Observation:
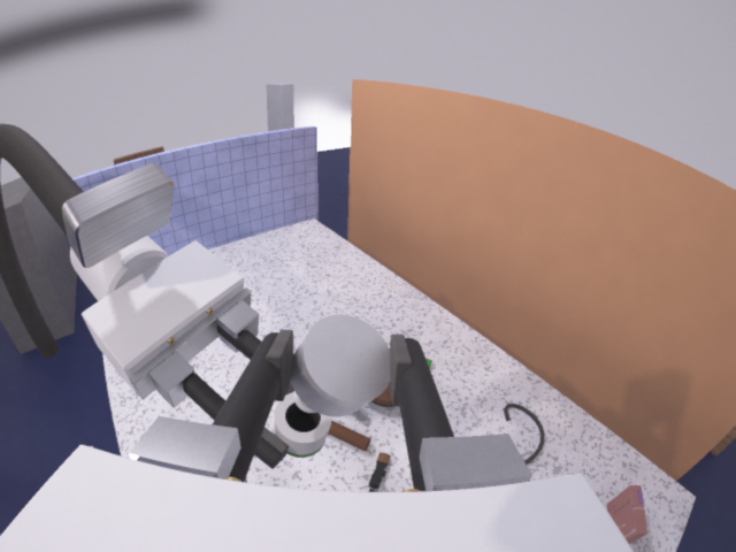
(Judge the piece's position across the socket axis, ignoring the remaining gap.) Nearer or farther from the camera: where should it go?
nearer
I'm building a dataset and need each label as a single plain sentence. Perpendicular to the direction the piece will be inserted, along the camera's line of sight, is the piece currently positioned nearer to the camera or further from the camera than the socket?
It is positioned further from the camera.
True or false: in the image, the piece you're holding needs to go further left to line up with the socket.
True
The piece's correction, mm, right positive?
-1.9 mm
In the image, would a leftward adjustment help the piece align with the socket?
Yes
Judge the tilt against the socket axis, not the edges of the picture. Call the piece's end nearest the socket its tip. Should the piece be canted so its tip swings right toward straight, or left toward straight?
Right
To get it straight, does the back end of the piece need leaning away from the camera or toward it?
Away from the camera
